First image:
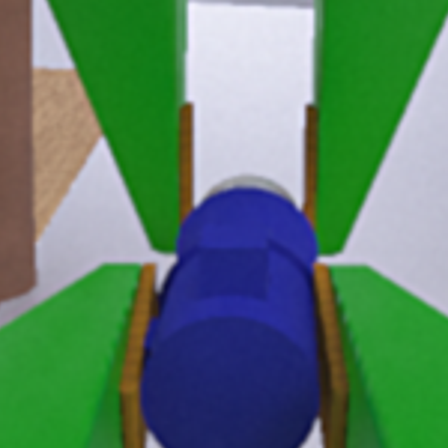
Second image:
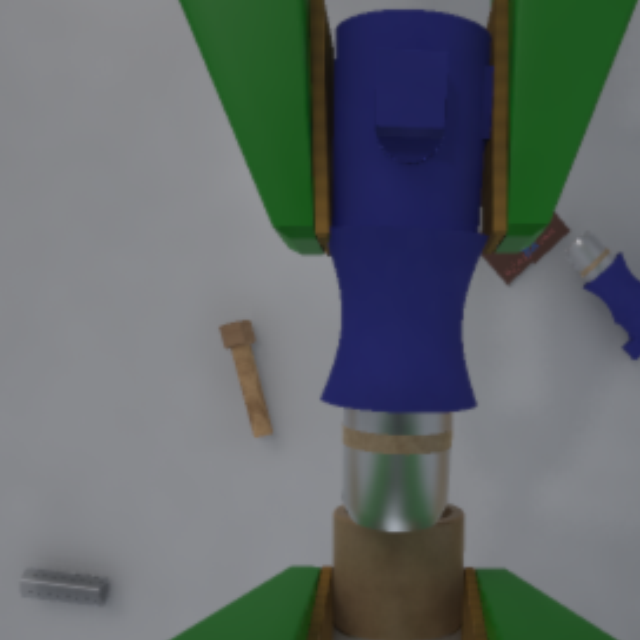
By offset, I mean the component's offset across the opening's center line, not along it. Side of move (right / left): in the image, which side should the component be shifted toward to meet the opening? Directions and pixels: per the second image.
Right
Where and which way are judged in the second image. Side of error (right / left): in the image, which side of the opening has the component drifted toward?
Left
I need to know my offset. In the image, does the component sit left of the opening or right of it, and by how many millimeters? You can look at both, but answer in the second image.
Left of it, 1 mm
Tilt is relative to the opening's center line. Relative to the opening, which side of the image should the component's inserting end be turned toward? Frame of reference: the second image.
Right
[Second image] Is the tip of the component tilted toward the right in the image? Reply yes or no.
no
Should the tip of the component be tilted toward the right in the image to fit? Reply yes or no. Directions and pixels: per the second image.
yes
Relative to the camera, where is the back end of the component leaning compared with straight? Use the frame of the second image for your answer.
Toward the camera
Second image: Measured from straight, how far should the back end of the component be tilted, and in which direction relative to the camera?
4°, away from the camera
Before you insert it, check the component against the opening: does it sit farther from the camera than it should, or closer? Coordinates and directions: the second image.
Closer
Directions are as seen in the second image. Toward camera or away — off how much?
11 mm toward the camera.
